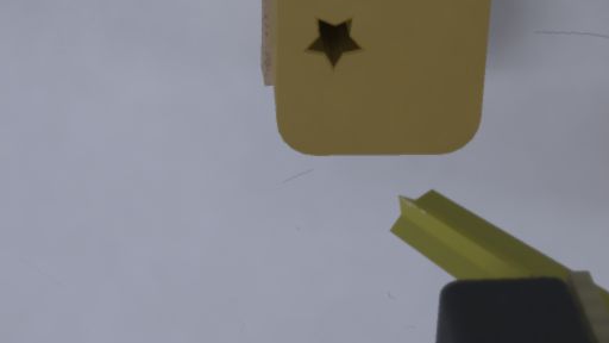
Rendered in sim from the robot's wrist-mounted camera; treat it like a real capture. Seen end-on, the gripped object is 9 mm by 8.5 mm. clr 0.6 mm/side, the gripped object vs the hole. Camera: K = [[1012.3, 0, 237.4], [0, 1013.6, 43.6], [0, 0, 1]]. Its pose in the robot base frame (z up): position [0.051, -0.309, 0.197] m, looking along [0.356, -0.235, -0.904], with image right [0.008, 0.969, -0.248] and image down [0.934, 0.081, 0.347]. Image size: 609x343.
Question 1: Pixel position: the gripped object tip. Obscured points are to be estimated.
(414, 215)
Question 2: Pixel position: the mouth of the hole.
(334, 41)
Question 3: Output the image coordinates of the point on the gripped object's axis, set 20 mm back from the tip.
(487, 262)
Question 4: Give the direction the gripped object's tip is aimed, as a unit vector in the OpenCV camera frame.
[-0.31, -0.15, 0.94]
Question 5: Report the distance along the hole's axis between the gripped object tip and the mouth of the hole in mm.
60 mm
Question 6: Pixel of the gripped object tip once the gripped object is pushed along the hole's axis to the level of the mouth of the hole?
(366, 64)
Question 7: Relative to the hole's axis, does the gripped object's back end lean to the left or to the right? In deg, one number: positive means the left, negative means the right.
-21
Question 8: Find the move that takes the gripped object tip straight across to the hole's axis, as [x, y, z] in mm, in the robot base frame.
[-5.0, -6.3, 1.6]
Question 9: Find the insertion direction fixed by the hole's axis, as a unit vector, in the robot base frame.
[0.00, -0.25, -0.97]
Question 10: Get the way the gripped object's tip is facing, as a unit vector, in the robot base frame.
[0.19, -0.53, -0.82]
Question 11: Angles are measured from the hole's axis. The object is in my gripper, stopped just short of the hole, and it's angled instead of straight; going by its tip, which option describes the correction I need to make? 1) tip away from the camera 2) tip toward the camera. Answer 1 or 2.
2
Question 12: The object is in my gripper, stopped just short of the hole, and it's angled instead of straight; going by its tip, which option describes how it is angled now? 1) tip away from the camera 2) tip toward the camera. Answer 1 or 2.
1
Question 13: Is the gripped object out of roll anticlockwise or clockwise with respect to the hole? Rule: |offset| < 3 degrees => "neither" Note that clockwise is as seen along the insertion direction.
neither
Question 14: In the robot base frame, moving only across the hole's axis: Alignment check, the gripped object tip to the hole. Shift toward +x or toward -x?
-x
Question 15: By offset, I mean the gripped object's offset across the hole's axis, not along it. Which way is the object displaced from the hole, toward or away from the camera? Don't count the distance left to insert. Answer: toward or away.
away
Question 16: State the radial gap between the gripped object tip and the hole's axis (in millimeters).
8 mm
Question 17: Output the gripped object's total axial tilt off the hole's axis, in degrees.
21 degrees
